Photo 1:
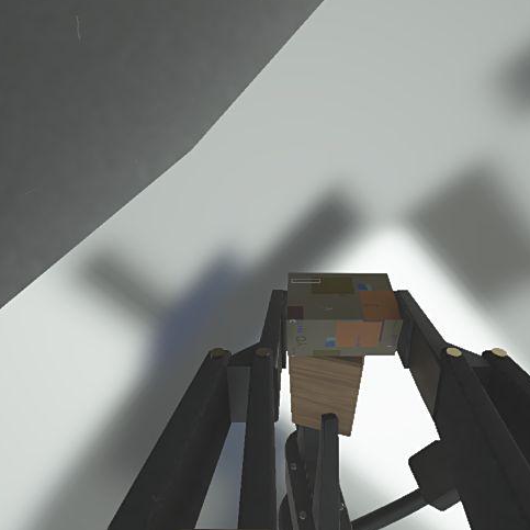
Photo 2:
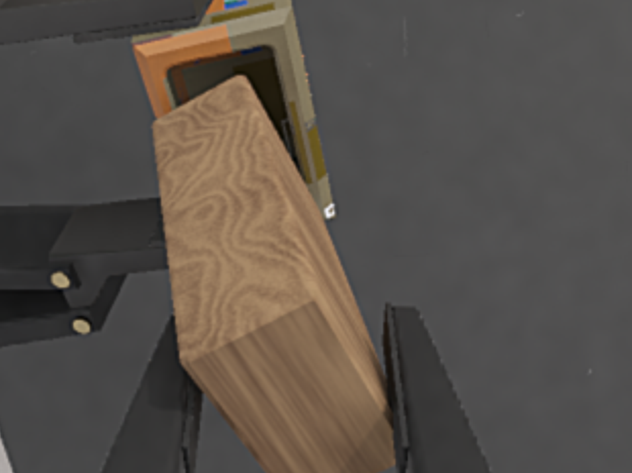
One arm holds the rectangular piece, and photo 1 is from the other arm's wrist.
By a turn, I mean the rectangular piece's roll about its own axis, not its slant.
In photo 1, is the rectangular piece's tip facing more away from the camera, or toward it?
toward

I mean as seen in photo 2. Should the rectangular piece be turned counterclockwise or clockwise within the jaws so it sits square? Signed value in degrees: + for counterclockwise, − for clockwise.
-26

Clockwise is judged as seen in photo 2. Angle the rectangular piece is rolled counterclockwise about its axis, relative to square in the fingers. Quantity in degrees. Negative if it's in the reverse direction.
+26
